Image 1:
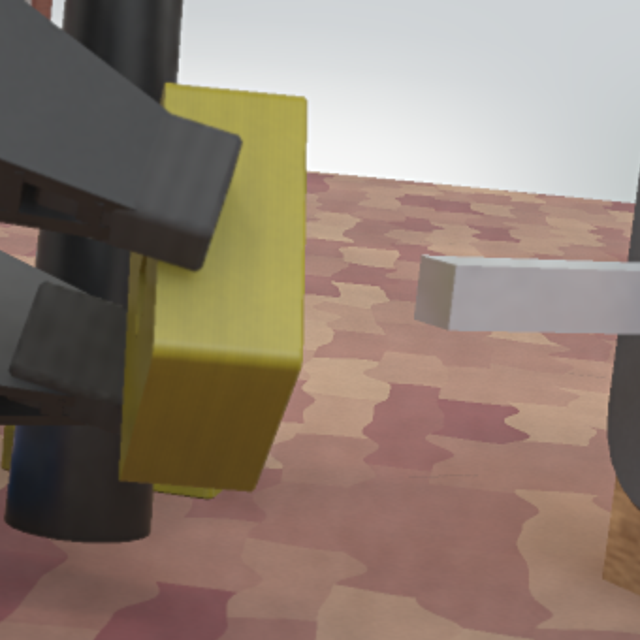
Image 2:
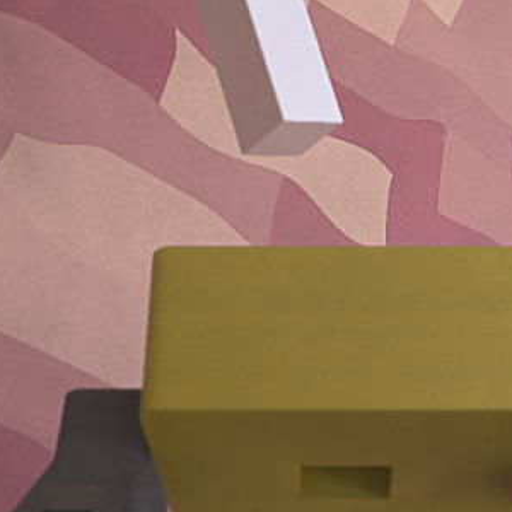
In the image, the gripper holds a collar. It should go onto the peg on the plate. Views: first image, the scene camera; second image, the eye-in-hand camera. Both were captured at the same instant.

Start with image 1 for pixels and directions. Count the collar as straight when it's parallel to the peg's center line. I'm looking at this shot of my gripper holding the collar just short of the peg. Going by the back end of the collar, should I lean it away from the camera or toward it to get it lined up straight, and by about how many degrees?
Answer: Toward the camera, 21.6°
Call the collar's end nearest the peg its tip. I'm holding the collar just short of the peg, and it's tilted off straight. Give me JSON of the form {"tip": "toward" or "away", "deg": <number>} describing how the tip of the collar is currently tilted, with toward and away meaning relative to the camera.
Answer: {"tip": "toward", "deg": 21.6}
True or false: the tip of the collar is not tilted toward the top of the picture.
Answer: True
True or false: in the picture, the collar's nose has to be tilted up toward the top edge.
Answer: True
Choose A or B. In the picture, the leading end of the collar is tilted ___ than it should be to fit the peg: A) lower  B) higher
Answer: A
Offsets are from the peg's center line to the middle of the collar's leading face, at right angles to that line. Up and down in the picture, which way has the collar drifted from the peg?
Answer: Down
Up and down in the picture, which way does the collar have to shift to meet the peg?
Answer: Up
